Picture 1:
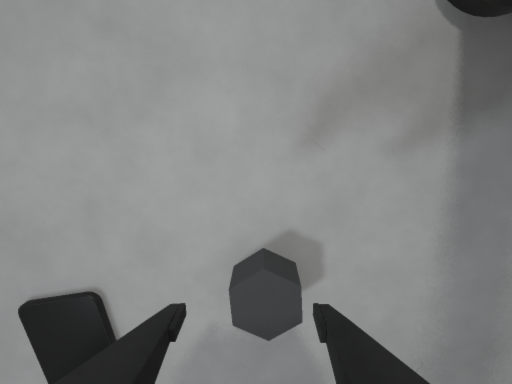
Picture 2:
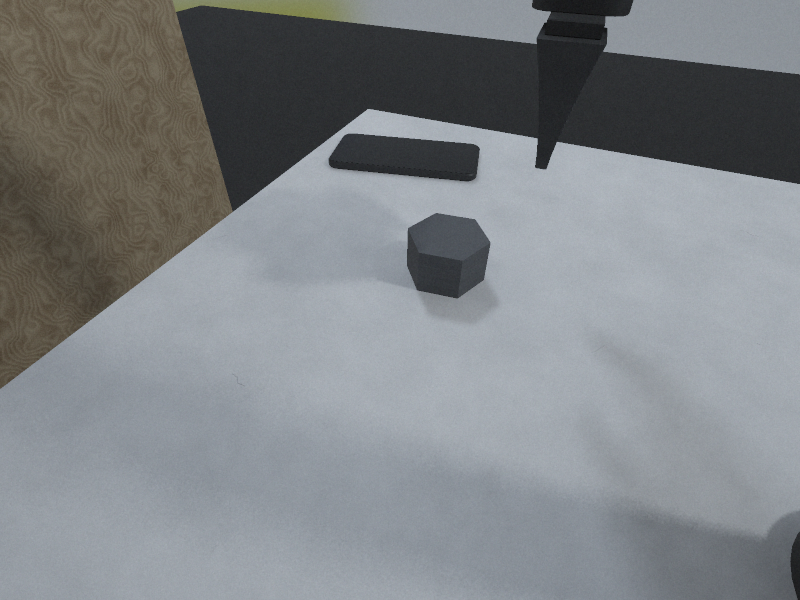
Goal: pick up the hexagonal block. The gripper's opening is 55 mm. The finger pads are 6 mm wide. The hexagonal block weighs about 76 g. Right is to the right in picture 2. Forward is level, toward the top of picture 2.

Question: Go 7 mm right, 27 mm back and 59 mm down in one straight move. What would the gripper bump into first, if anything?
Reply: Nothing
